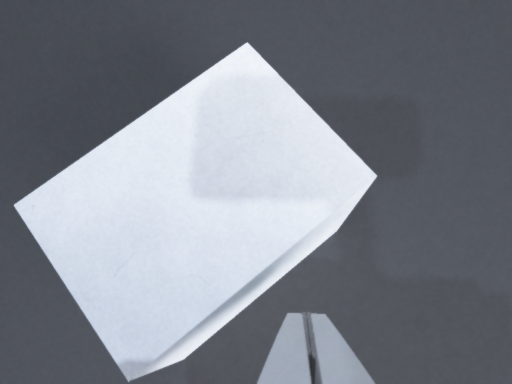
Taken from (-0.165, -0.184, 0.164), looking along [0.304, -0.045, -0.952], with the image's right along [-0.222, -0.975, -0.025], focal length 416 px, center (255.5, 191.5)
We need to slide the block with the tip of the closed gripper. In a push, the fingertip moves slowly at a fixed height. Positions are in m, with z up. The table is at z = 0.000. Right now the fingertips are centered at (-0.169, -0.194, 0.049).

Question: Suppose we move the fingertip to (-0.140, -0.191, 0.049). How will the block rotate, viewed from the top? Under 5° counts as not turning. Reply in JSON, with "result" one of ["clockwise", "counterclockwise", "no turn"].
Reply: {"result": "counterclockwise"}

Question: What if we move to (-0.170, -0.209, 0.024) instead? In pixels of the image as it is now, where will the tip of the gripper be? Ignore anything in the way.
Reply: (345, 322)

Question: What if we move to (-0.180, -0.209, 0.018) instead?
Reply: (352, 355)
